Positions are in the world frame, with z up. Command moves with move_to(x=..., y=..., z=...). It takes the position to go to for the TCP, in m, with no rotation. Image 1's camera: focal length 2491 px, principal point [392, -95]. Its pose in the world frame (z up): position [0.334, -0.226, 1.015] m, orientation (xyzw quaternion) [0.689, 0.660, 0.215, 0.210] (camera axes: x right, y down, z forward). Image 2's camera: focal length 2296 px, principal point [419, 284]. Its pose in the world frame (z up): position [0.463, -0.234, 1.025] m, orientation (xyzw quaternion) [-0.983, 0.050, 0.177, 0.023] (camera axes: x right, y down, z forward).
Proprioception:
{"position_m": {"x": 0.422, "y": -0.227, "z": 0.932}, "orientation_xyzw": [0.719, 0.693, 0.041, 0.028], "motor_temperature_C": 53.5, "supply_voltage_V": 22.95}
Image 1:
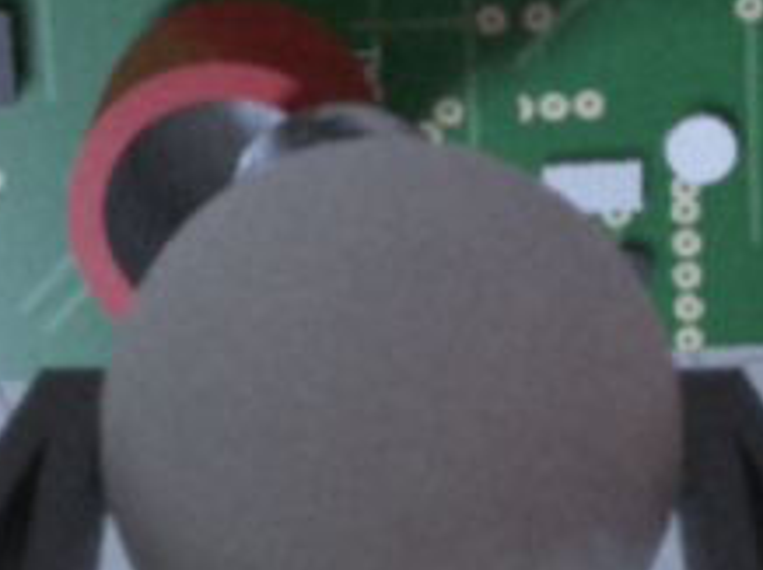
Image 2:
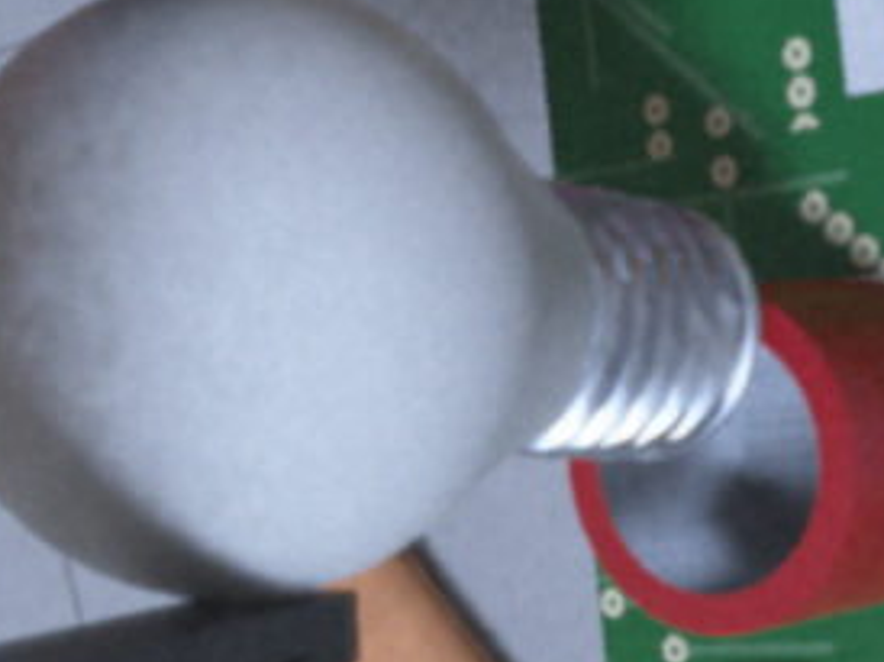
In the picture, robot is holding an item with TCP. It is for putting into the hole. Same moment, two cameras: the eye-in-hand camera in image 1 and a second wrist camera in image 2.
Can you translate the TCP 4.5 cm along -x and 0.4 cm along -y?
move_to(x=0.377, y=-0.231, z=0.932)
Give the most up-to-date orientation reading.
[0.719, 0.693, 0.041, 0.028]
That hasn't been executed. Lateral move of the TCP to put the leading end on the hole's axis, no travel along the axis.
move_to(x=0.423, y=-0.234, z=0.932)
